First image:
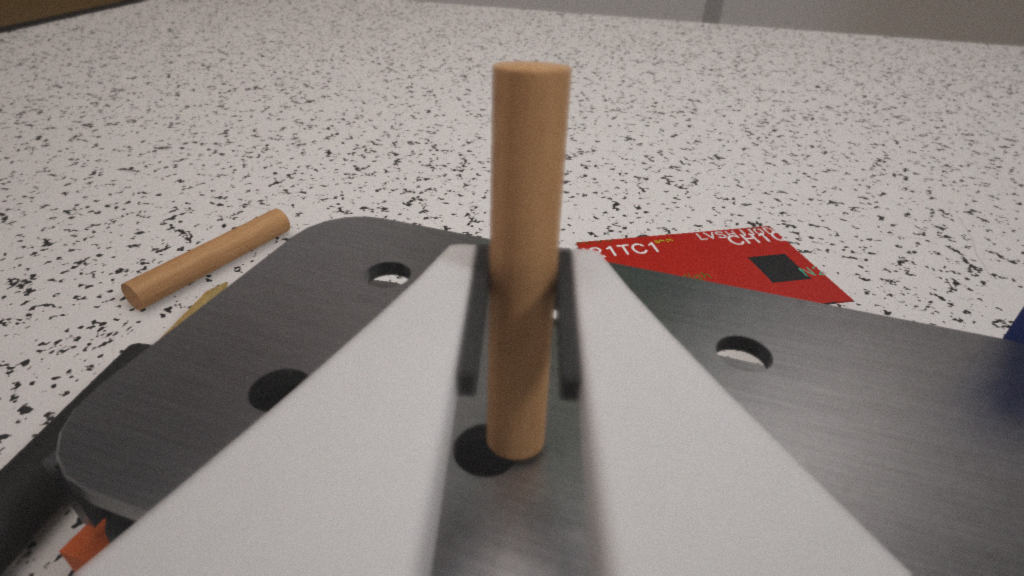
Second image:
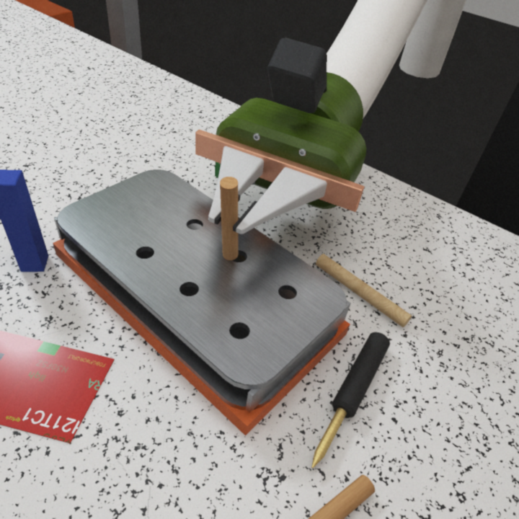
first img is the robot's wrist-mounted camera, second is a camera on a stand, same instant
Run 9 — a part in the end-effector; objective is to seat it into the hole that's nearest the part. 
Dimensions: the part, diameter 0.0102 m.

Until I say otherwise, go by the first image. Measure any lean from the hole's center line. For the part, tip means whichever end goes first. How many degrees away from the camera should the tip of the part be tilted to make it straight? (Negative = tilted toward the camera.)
8°

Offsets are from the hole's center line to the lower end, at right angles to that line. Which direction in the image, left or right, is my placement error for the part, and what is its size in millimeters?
Right, 5.1 mm

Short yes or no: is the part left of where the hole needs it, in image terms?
No

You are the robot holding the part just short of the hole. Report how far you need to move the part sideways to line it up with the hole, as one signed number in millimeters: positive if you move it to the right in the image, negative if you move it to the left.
-5.1 mm

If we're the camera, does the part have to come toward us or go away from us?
toward us
